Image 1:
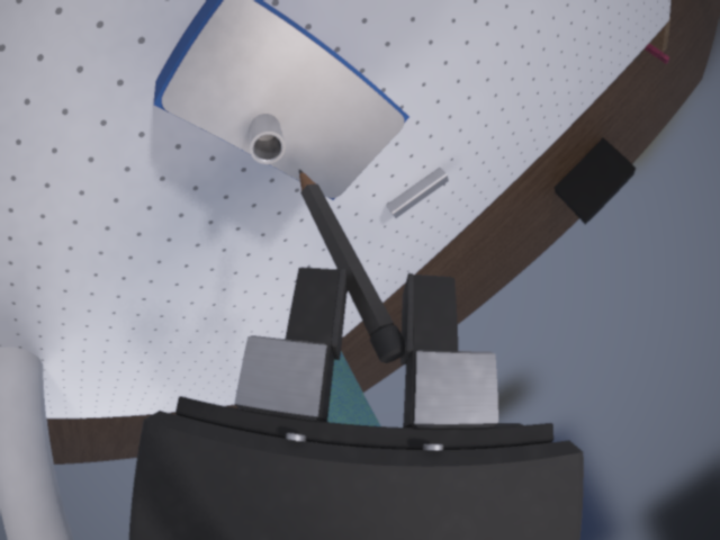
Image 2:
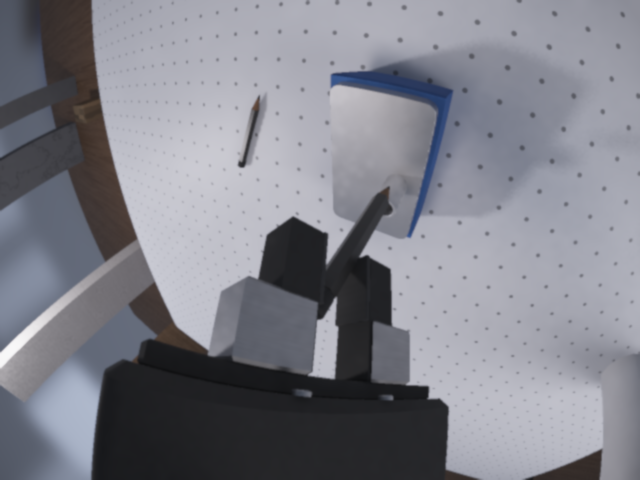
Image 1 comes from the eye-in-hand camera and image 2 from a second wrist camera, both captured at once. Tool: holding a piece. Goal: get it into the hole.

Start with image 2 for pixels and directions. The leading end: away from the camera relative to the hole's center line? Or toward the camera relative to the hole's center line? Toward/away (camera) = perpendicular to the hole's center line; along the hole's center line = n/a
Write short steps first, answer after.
Image 2: leading end at [389, 186], hole at [383, 208]
Image 1: leading end at [299, 169], hole at [267, 148]
Let g be the gap along the axis, d the offset away from image 2's camera, and s the offset to the right in image 2
s ≈ -3.1 mm
In image 2 it looks -12.3 mm out along the axis: 0.72 g + 0.69 d + 0.01 s = -12.3
In image 1 it looks 12.2 mm out along the axis: 0.4 g - 0.76 d + 0.51 s = 12.2
Solving: g = 0.2 mm, d = -18.0 mm
Answer: toward
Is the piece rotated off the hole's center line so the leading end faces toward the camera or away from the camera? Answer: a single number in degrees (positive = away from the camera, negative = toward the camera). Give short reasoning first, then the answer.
If it were straight, the piece would be seen about 42° from end-on
It's seen about 30° from end-on
Its rear end leans 42 - 30 = 12° toward the camera, so its leading end points away from the camera
Answer: +12
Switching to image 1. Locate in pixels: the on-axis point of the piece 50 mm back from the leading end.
[341, 251]
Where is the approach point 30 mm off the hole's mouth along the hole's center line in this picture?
[273, 181]
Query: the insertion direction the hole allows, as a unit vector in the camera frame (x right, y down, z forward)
[-0.28, -0.71, 0.65]
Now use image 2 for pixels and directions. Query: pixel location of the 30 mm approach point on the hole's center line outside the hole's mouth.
[364, 244]
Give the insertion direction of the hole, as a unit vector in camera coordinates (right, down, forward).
[0.48, -0.71, 0.51]
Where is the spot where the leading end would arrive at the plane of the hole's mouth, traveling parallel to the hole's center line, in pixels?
[389, 186]
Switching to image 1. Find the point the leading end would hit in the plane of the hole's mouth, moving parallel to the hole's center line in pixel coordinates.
[299, 169]
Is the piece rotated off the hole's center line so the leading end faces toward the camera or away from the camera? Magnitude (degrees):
toward, 10 deg
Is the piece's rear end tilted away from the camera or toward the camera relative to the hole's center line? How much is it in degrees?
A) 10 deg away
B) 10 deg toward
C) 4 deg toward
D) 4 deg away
A
